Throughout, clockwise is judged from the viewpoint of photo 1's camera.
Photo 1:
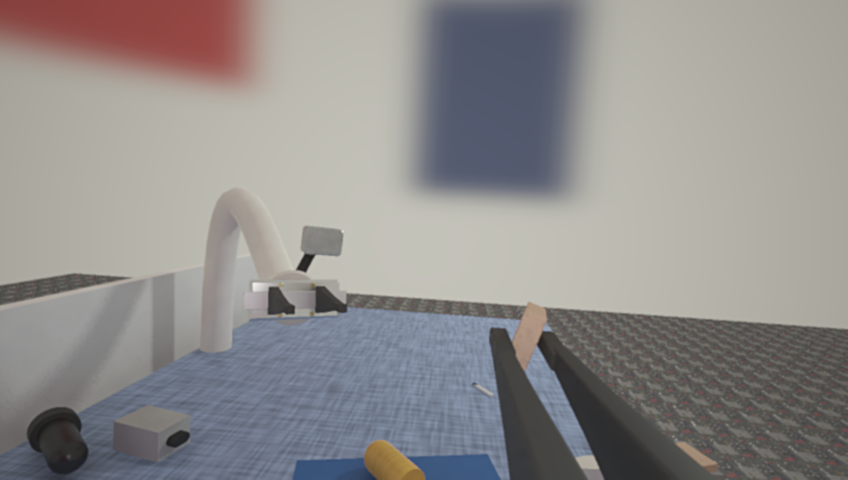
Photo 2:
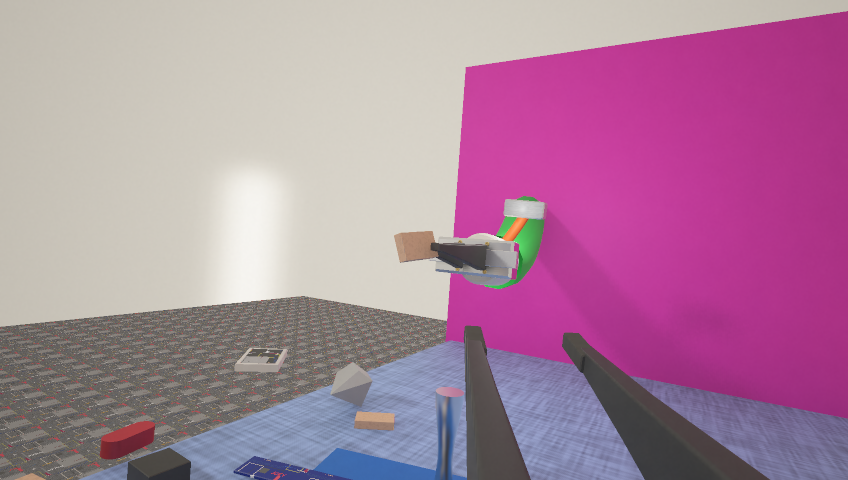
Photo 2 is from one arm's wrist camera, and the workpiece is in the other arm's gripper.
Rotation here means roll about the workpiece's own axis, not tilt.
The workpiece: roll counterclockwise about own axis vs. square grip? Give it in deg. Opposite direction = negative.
-19
